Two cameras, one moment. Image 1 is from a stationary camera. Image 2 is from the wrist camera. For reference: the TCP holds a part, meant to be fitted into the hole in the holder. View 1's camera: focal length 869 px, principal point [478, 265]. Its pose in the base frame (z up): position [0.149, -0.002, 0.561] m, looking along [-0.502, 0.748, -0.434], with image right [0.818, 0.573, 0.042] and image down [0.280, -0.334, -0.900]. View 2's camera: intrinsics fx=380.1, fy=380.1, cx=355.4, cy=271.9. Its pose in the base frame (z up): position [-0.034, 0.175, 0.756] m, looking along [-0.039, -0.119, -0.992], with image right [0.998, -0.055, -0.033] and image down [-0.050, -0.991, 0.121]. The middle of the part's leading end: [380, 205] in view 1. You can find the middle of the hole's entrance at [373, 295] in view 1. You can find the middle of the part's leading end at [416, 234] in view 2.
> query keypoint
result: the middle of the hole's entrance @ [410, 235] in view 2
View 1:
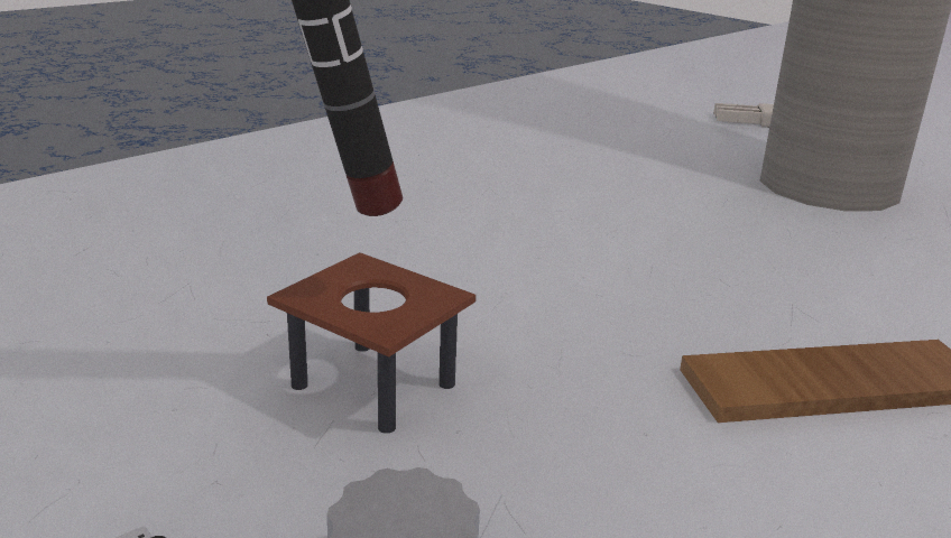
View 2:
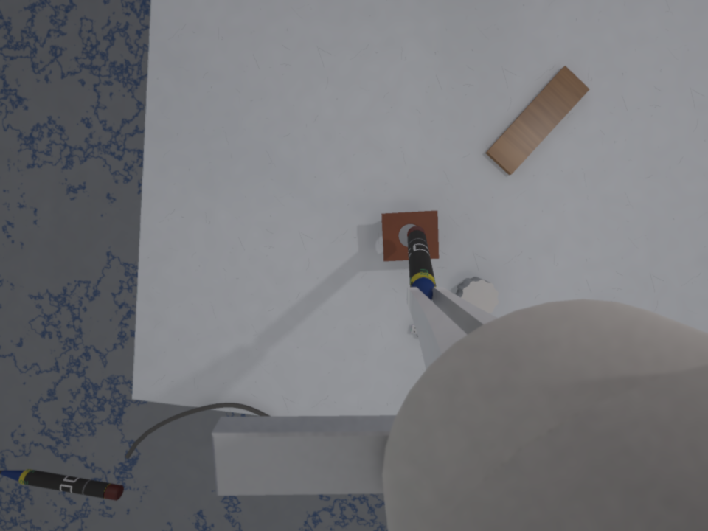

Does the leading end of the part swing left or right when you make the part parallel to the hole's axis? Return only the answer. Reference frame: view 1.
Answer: Left
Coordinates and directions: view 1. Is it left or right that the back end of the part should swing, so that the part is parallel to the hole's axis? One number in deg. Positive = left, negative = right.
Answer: -14
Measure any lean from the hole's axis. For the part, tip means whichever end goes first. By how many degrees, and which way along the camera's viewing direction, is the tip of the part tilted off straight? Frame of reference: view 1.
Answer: 8° away from the camera
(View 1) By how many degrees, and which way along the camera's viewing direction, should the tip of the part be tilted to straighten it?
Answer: 8° toward the camera
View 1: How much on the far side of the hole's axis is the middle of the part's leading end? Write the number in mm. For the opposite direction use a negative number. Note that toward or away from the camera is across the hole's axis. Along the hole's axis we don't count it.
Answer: 0.4
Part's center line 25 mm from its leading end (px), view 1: [356, 124]
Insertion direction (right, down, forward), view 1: [-0.04, 0.90, 0.43]
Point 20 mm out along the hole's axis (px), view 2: [413, 236]
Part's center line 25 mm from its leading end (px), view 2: [417, 244]
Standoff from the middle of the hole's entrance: 27.7 mm
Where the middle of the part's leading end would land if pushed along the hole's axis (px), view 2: [411, 233]
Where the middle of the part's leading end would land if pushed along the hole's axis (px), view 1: [381, 294]
